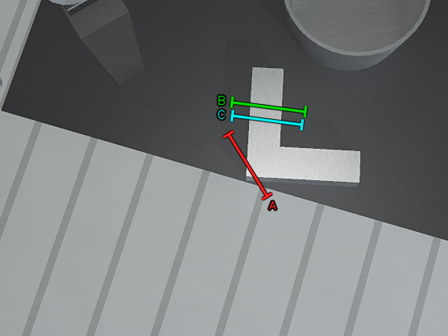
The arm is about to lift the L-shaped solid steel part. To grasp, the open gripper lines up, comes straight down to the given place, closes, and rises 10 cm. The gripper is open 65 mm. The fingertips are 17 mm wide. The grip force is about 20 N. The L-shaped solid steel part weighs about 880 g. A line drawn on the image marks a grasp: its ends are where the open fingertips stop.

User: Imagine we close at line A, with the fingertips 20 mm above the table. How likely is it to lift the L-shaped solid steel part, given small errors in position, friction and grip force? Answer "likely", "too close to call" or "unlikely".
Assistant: unlikely
